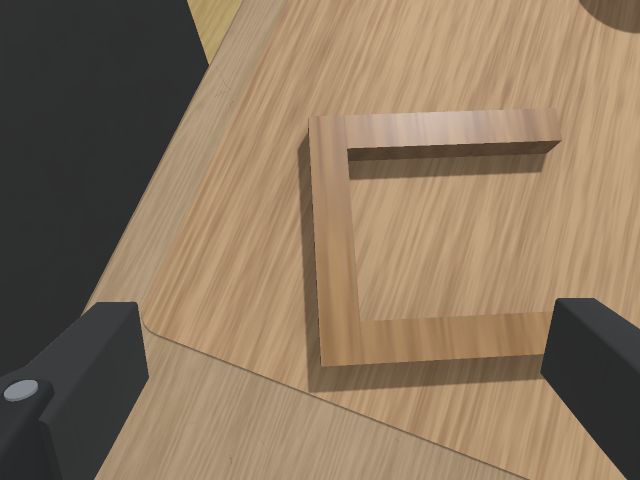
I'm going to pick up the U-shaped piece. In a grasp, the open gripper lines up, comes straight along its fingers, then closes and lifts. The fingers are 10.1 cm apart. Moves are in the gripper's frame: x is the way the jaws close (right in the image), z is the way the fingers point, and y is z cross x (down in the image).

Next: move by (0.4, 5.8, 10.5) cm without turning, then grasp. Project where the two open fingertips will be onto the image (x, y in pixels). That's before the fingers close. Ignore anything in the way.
(238, 324) and (431, 322)

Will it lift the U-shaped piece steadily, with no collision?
No

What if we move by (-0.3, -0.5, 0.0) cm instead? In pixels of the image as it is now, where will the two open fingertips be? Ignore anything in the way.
(126, 323) and (537, 319)

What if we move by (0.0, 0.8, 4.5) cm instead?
(191, 289) and (478, 287)

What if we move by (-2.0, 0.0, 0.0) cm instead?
(62, 342) and (470, 338)

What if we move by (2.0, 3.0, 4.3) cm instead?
(250, 345) and (525, 342)
